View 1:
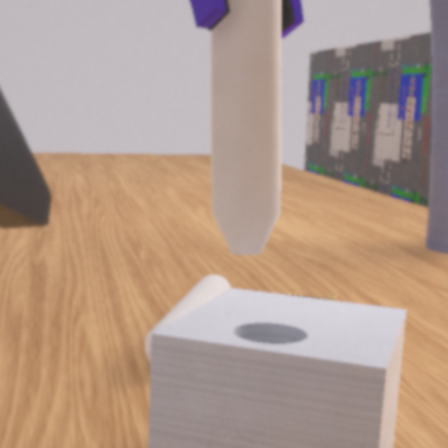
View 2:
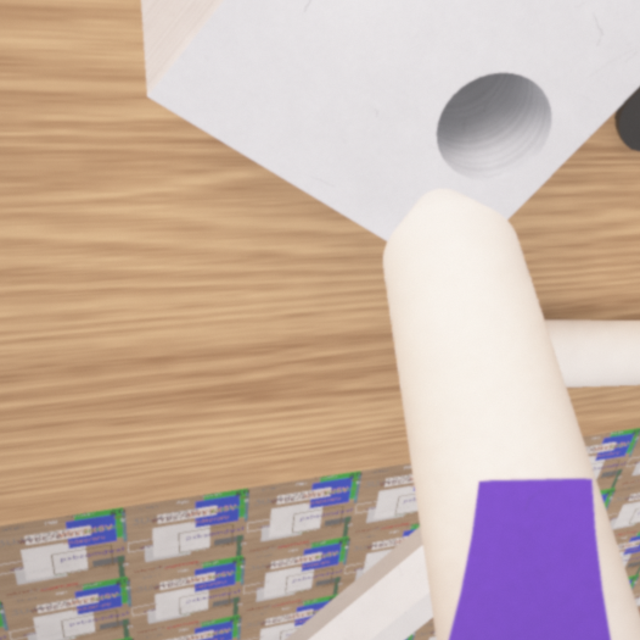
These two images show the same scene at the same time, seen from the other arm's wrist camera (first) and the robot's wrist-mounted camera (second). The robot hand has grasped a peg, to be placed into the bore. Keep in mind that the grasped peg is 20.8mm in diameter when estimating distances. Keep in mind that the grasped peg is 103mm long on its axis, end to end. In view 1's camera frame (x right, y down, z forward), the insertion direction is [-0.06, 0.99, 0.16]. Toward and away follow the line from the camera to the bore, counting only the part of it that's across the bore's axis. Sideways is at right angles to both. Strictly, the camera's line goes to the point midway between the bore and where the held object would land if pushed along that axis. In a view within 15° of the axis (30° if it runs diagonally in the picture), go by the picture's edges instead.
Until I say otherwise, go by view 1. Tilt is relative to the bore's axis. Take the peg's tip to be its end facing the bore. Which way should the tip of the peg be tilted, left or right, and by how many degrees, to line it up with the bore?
Left, 3 degrees
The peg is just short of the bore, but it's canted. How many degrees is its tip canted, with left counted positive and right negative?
-3°
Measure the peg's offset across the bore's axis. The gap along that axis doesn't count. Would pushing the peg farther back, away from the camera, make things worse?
Yes
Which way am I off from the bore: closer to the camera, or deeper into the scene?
Deeper into the scene.
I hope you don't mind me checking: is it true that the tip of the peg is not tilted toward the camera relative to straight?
No
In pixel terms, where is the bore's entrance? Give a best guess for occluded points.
[270, 332]
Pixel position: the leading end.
[246, 253]
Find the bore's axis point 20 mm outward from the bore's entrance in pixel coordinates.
[274, 264]
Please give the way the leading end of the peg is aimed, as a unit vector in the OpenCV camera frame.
[0.00, 1.00, 0.06]
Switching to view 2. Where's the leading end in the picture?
[441, 211]
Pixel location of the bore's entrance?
[495, 128]
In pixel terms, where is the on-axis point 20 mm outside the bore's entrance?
[530, 188]
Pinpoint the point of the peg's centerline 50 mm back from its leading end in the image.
[495, 446]
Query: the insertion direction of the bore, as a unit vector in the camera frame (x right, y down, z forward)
[-0.31, -0.63, 0.71]
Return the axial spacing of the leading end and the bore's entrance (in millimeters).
20.5 mm
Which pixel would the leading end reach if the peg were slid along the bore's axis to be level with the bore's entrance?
[412, 146]
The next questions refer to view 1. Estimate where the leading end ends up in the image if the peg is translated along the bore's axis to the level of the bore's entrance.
[242, 319]
